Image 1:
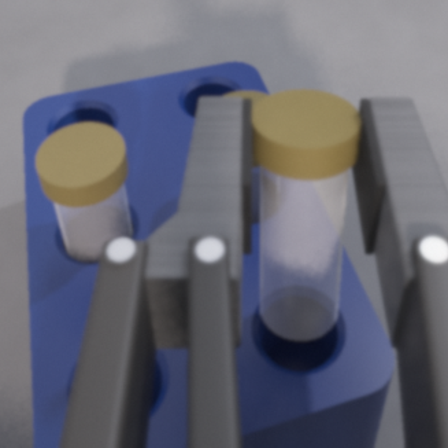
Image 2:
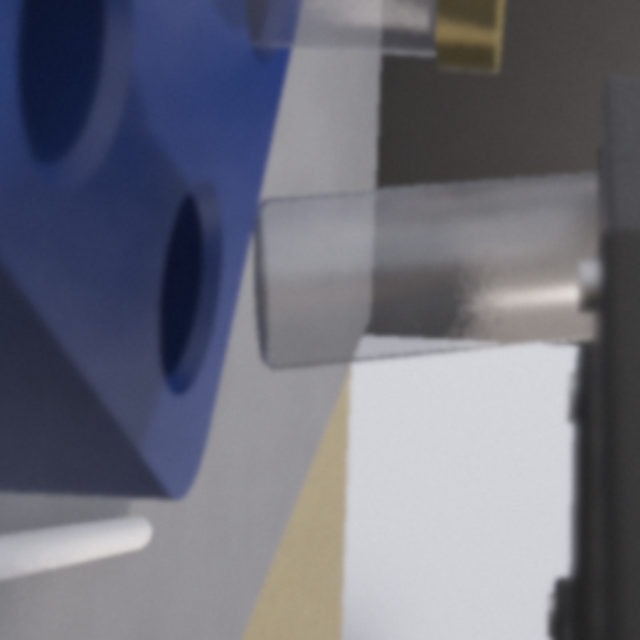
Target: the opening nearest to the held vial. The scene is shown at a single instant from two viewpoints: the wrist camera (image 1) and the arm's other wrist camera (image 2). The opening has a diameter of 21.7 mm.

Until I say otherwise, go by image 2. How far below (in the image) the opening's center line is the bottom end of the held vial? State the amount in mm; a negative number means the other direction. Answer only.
0

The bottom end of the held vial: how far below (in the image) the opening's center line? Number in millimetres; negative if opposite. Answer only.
0

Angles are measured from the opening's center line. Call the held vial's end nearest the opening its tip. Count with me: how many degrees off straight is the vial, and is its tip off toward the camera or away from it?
7.2 degrees, toward the camera.

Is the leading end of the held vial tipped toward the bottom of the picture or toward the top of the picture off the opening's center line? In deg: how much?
Down, 8.1°

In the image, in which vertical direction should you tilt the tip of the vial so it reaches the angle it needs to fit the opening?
Up
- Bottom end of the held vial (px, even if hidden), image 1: (298, 310)
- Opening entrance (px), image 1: (298, 327)
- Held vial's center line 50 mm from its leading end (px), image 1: (304, 152)
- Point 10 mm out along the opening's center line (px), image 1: (300, 307)
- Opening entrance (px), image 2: (193, 284)
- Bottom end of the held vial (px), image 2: (260, 284)
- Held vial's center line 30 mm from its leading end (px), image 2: (510, 262)
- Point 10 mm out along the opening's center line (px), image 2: (278, 289)
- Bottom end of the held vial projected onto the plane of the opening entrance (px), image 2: (194, 280)
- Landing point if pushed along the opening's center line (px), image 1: (297, 326)

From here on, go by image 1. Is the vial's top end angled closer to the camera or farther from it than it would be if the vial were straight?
It's angled farther from the camera.
